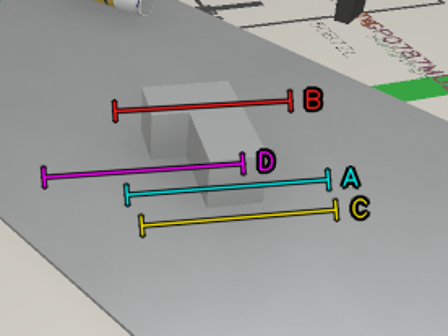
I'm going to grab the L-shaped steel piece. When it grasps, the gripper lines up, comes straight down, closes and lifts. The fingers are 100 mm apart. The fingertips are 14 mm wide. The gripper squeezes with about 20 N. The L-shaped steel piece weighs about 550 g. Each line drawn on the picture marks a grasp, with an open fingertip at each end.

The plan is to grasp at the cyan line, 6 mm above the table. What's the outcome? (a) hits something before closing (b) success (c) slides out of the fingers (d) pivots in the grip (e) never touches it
b
